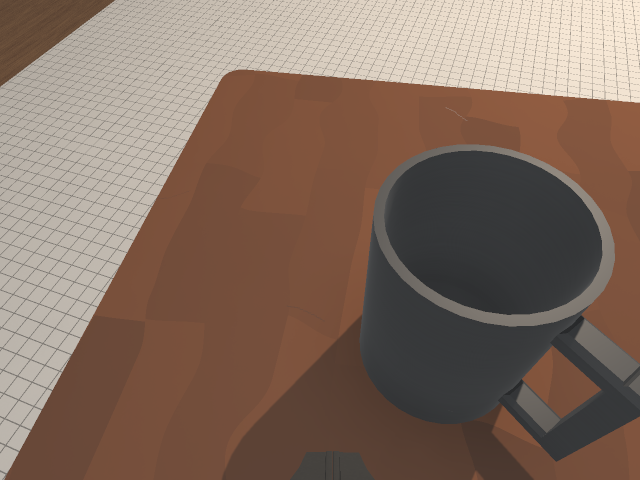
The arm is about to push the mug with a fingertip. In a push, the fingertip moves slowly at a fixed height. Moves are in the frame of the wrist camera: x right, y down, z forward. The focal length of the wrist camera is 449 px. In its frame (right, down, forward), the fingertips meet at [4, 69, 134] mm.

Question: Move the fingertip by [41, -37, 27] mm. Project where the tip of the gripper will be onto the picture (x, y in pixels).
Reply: [446, 330]

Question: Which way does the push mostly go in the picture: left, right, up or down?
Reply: up

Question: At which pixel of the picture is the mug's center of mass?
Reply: [465, 314]

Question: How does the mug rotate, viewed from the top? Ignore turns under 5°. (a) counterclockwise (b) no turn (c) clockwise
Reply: b

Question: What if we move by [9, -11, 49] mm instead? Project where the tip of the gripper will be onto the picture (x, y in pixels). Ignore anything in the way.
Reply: [351, 383]

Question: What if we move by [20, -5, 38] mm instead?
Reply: [383, 409]

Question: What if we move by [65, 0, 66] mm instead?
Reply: [474, 397]

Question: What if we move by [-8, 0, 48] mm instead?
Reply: [308, 411]

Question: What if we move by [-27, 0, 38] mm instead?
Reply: [258, 421]

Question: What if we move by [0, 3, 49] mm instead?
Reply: [329, 417]

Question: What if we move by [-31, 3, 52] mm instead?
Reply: [253, 414]
